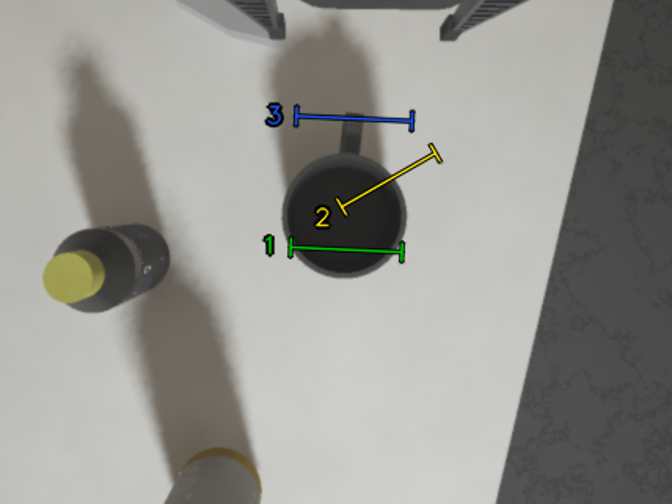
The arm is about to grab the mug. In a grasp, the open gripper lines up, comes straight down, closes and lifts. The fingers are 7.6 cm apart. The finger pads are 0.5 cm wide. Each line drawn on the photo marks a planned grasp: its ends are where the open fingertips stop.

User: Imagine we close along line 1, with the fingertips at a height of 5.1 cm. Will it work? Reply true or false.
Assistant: false
